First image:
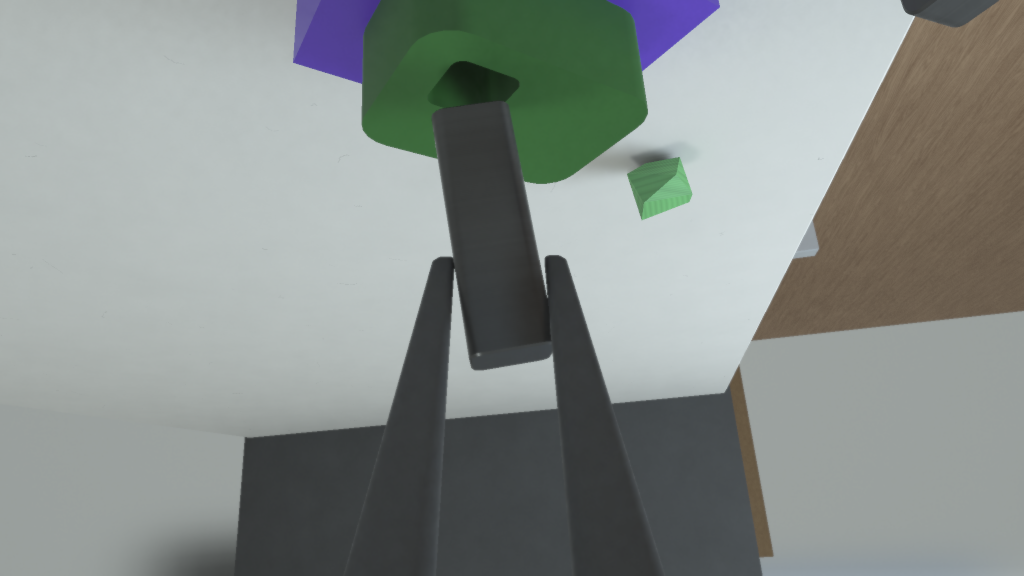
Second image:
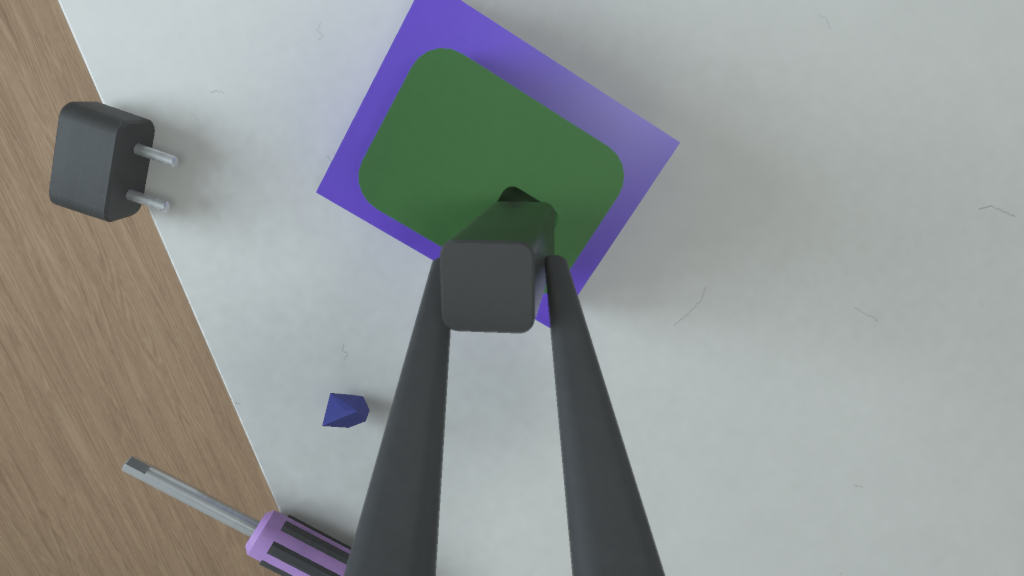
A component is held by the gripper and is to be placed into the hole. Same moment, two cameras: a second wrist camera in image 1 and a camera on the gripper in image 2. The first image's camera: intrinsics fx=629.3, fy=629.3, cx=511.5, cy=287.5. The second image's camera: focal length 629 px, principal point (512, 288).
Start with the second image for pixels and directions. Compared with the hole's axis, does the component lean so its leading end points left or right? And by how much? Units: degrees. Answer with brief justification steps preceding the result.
Leading end at (521, 234)
50 mm back along its center line: (495, 274)
If it were straight, that would be at (521, 281)
The difference has a component of 25.8 px left
At about 4.55 px/mm, that's 25.8 / 4.55 = 5.7 mm
Its rear end leans asin(5.7 / 50) = 7° that way, so its leading end points right
Answer: 7° right
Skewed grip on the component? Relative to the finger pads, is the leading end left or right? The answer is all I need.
Right
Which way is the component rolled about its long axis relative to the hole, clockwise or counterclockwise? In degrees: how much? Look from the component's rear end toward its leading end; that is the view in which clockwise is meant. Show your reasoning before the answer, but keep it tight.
Across its leading end, its midline runs from (491, 233) to (553, 234)
Matched to the hole, that would run from (495, 217) to (548, 250)
So it's rolled about 32° counterclockwise
Answer: 32° counterclockwise
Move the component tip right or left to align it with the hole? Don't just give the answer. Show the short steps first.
Leading end at (521, 234), hole at (519, 225)
Gap along the axis ≈ 10.5 mm
Pushed straight in, it lands at (522, 227)
Its miss has a component of 2.7 px right
Scale that way ≈ 3.21 px/mm
Offset = 2.7 / 3.21 = 0.8 mm
Answer: Left
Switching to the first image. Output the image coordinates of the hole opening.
(473, 91)
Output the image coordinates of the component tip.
(471, 125)
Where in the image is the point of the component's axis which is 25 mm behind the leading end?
(486, 213)
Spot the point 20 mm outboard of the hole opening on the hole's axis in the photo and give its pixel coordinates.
(476, 158)
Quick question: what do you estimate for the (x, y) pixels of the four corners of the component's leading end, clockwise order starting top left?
(431, 109), (506, 99), (506, 138), (438, 148)
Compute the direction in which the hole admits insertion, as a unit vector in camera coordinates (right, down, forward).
[-0.06, -0.94, 0.33]
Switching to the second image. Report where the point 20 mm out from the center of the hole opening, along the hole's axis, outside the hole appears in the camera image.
(518, 239)
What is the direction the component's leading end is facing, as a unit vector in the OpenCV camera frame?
[0.13, -0.26, 0.96]
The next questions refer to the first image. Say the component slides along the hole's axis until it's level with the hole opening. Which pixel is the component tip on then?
(469, 90)
